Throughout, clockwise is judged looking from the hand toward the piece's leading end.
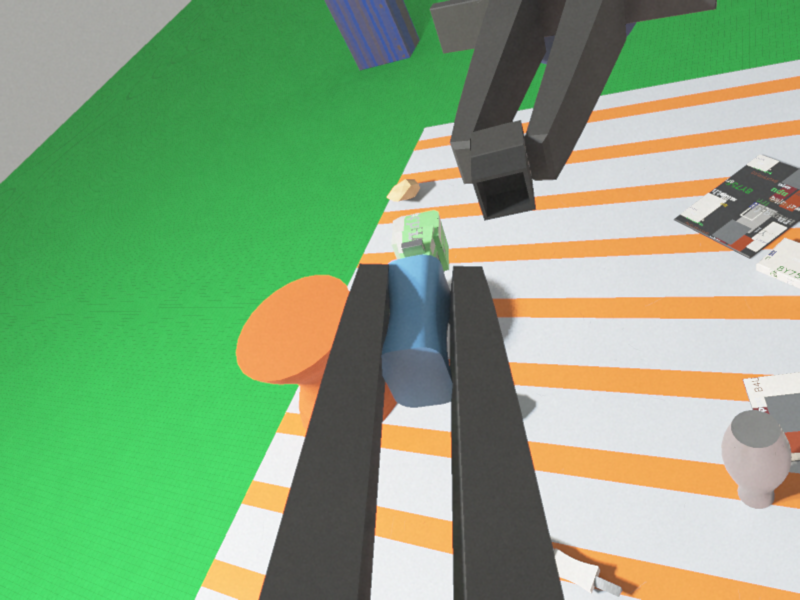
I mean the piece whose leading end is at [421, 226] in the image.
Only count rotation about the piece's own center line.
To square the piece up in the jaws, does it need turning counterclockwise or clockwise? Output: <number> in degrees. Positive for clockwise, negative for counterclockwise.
16
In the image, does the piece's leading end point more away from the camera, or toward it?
away
